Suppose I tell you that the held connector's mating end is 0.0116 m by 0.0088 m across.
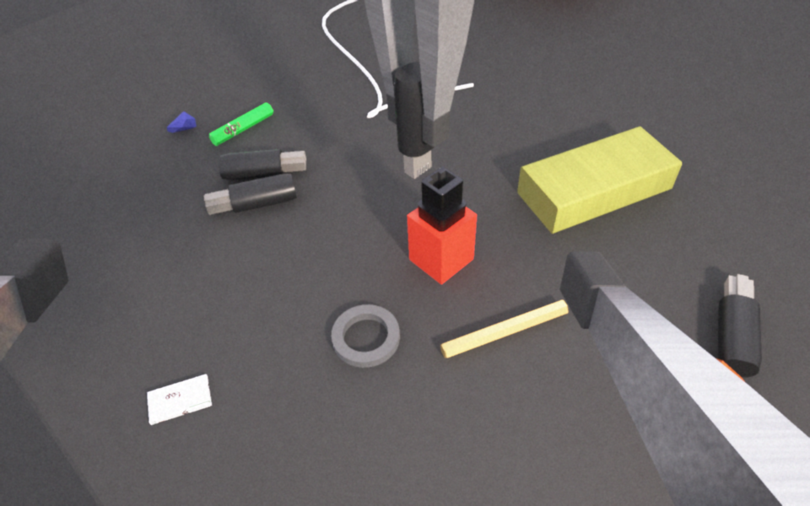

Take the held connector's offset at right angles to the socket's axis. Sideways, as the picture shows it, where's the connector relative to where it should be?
Too far left
